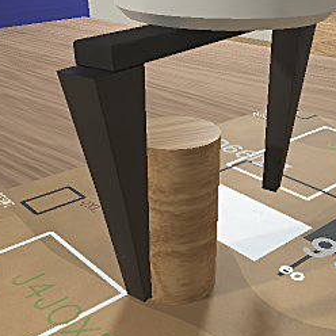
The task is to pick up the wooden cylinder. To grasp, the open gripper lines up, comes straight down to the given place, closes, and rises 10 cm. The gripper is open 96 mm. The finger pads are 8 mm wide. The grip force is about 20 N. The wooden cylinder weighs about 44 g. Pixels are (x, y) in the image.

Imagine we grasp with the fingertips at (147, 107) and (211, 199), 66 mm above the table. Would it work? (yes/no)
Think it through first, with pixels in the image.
Way in: clear.
The fingers overlap it by 6 mm from their tips.
Width at the pads: 35 mm
Once gripped, the pads press on it head-on.
Weight: about 44 g
Center of mass: (175, 212), 0 mm horizontally from the middle of where it's gripped
The pads can hold that.
Answer: yes
